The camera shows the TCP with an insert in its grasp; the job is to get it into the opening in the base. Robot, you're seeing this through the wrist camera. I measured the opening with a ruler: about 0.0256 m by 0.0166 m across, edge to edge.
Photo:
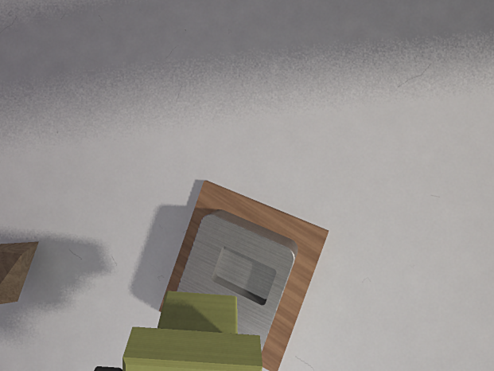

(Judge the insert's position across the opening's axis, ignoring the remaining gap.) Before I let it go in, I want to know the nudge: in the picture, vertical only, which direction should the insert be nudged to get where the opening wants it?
Up

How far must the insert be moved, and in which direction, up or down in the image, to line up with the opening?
2.4 mm up

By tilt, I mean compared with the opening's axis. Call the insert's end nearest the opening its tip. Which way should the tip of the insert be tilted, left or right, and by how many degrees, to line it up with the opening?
Right, 15 degrees

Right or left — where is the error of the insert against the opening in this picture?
Left

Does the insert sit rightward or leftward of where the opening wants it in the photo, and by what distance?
Leftward, 7.3 mm

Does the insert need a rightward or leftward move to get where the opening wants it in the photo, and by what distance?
Rightward, 7.3 mm

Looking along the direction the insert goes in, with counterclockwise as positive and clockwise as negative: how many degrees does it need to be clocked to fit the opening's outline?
-12°

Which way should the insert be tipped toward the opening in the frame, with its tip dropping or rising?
dropping
